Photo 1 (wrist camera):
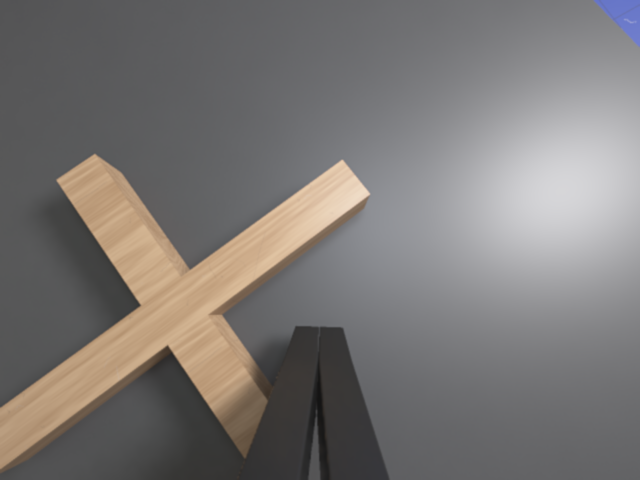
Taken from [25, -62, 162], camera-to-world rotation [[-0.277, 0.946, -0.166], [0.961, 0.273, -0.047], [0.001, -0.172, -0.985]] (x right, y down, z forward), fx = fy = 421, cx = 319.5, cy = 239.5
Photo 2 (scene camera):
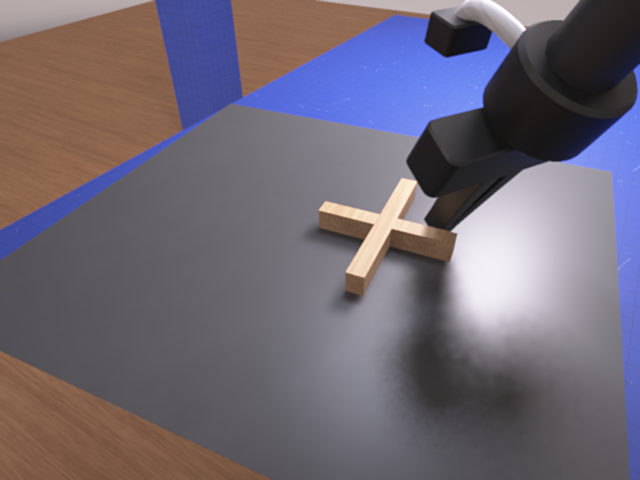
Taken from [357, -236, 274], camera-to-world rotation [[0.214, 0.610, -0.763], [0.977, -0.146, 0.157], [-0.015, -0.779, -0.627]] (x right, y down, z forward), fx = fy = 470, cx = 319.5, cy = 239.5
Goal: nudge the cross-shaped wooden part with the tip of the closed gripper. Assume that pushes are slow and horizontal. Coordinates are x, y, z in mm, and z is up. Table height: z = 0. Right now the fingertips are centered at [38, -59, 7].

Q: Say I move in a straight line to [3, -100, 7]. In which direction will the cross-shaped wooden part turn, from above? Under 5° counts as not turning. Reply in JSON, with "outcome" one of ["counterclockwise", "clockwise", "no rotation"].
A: {"outcome": "counterclockwise"}

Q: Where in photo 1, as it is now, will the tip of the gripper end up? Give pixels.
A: [239, 228]

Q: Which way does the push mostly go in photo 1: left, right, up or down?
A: up
